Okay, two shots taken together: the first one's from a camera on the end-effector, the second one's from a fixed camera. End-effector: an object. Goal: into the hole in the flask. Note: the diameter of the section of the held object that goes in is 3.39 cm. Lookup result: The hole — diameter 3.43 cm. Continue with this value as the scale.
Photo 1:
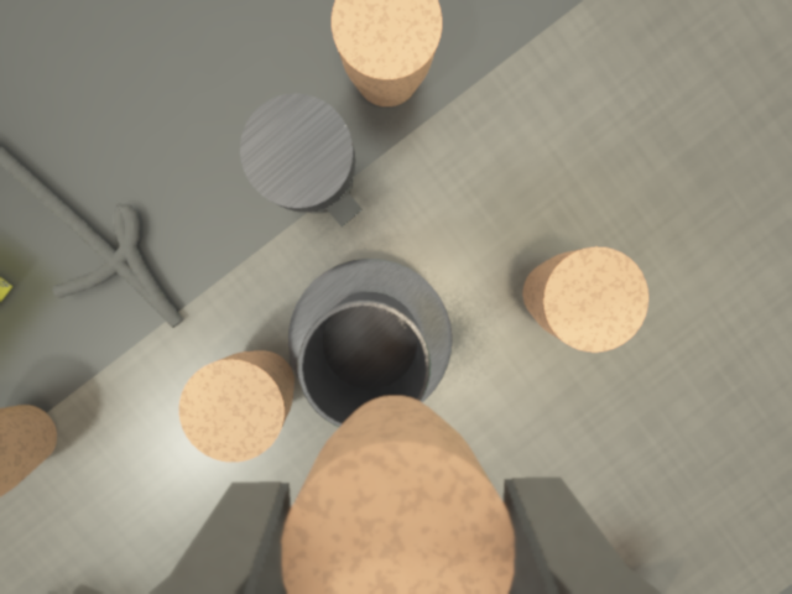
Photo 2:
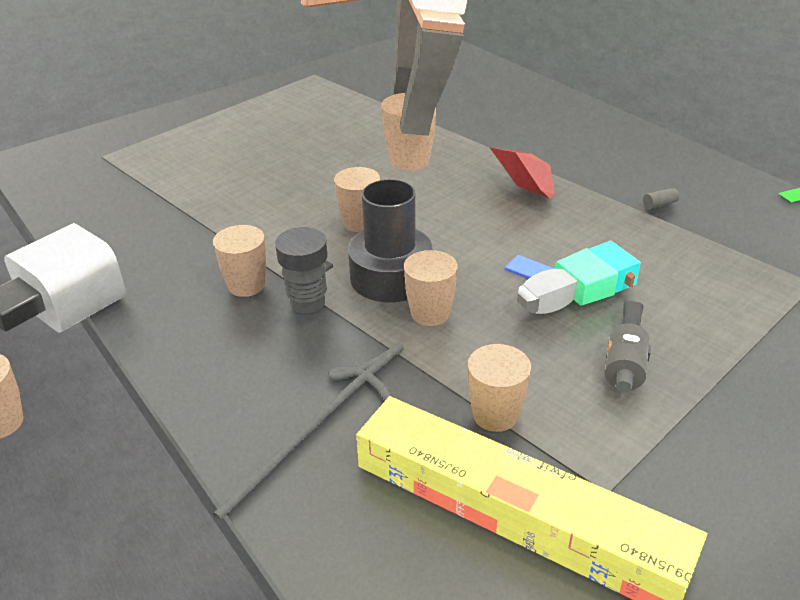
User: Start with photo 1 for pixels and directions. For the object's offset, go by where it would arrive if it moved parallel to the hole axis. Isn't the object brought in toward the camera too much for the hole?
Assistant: No

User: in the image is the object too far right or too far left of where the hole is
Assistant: too far right
